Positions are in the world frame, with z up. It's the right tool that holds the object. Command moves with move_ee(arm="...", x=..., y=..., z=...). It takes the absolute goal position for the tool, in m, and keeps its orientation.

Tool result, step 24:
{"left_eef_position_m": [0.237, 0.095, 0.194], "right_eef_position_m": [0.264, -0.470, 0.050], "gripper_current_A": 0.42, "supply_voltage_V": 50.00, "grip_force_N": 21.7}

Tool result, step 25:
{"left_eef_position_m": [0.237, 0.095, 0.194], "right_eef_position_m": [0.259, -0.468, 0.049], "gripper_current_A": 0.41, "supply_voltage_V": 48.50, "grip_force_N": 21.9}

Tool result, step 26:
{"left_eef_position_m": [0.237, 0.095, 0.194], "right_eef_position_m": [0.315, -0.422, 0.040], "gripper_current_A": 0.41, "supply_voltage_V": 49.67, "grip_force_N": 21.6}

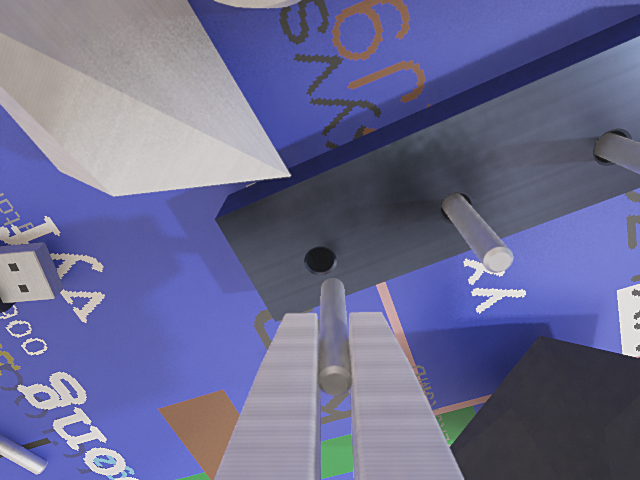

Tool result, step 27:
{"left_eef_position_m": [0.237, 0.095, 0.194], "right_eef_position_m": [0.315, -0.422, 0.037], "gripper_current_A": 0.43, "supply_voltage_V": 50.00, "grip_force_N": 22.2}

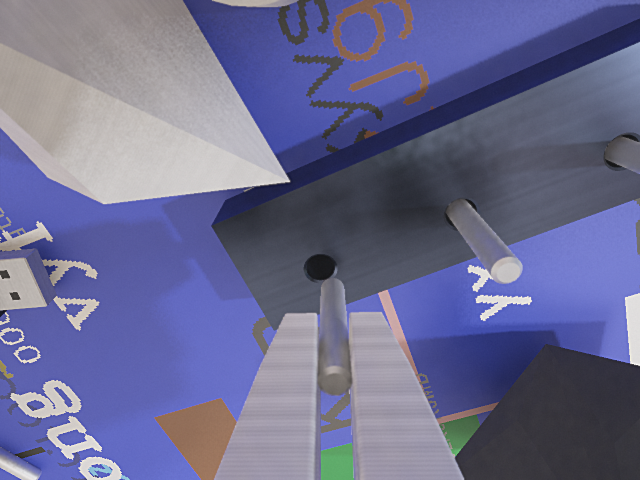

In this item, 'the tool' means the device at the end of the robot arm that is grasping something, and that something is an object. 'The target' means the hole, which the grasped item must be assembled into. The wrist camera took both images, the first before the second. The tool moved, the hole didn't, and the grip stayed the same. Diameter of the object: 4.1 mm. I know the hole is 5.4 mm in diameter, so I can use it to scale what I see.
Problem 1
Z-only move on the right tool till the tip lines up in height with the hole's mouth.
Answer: move_ee(arm="right", x=0.315, y=-0.422, z=0.033)
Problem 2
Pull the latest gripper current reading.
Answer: 0.43 A
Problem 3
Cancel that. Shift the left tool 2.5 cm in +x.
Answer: move_ee(arm="left", x=0.262, y=0.095, z=0.194)
